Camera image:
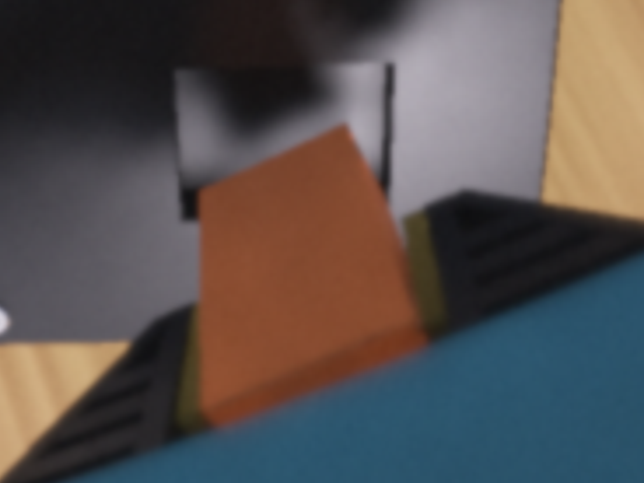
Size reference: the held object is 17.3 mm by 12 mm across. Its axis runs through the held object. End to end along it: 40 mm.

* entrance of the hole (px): (284, 144)
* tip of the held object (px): (296, 200)
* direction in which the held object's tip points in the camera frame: [-0.09, -0.37, 0.93]
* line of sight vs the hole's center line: 27 degrees
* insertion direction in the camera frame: [-0.08, -0.44, 0.89]
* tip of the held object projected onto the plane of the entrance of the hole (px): (291, 164)
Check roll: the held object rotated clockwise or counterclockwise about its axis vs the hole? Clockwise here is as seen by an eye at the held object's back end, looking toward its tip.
counterclockwise
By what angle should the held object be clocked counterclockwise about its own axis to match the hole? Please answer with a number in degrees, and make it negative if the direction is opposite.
-25
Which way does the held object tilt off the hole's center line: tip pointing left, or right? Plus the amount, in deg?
1 degree left
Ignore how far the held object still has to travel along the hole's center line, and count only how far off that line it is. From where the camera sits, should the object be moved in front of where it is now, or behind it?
in front
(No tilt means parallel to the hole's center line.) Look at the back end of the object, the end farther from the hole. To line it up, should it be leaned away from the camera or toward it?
Away
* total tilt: 5 degrees
